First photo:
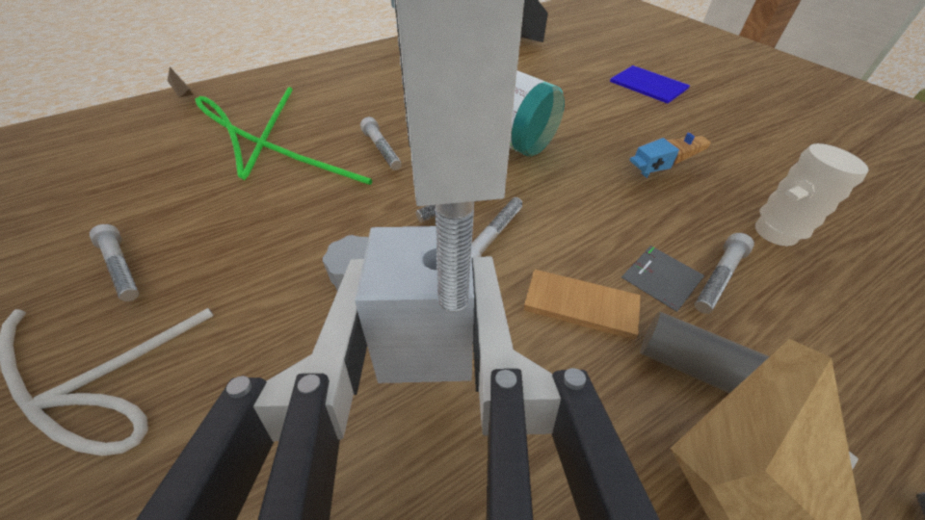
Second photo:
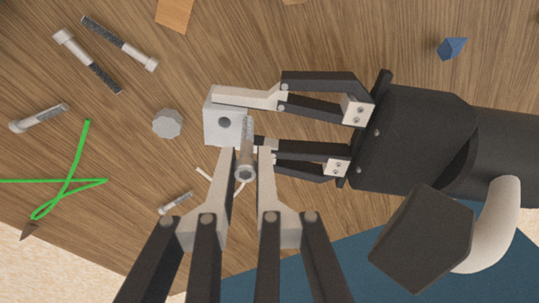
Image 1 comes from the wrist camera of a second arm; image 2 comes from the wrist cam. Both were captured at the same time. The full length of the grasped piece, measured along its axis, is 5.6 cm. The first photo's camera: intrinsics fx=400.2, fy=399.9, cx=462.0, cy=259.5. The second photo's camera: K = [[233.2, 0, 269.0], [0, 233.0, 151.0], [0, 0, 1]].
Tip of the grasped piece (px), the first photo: [453, 300]
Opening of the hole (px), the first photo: [438, 257]
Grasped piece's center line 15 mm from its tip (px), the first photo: [453, 257]
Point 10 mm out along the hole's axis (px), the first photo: [436, 229]
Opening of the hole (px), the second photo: [224, 122]
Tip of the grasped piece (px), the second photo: [248, 120]
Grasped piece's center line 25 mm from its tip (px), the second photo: [247, 140]
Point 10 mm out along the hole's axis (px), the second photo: [222, 130]
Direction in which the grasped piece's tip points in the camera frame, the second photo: [-0.05, -0.60, 0.80]
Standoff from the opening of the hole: 0 mm
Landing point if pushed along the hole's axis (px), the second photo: [248, 120]
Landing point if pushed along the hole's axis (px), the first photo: [453, 300]

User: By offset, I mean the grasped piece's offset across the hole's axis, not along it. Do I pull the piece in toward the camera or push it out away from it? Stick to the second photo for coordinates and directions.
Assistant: Push it out away from the camera, 6 mm.

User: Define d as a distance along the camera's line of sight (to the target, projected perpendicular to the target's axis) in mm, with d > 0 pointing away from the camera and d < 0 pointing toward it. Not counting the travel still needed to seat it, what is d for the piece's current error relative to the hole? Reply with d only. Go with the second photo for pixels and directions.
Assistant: -6

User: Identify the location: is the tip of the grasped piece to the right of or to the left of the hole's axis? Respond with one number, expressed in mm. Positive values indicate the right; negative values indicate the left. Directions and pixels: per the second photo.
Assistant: 16

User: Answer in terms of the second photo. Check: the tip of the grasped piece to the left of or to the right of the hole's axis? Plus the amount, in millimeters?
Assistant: 16 mm right

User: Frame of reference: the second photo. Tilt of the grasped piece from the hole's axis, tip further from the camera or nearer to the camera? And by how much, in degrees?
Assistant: 2° further

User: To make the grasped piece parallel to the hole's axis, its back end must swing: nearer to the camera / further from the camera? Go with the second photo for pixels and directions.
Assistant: Further
